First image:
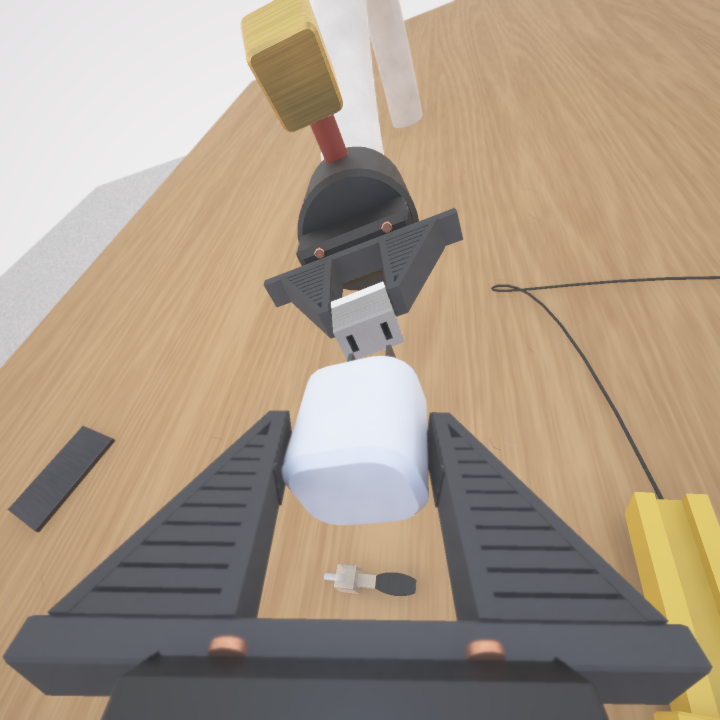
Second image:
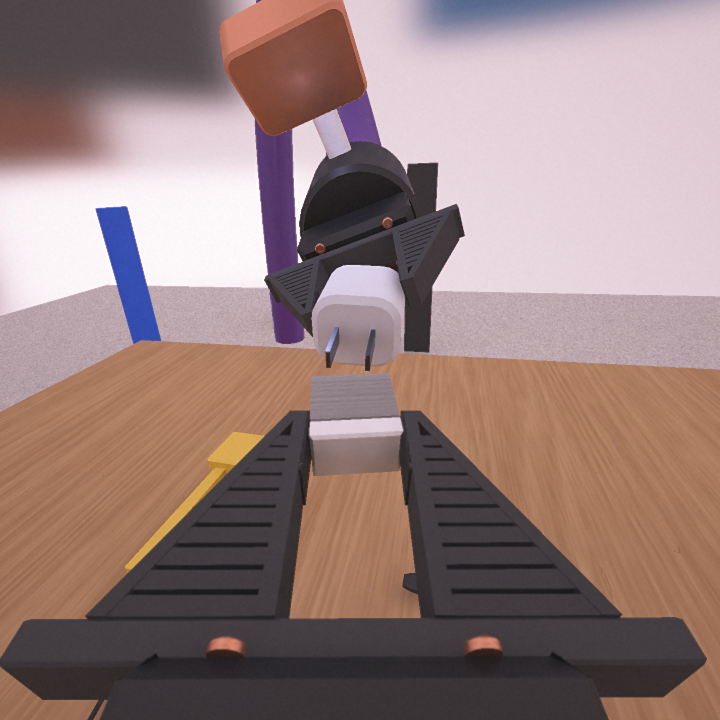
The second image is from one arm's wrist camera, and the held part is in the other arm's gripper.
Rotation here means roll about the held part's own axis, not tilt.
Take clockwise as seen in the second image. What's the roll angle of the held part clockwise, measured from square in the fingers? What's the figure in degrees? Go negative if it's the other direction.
21
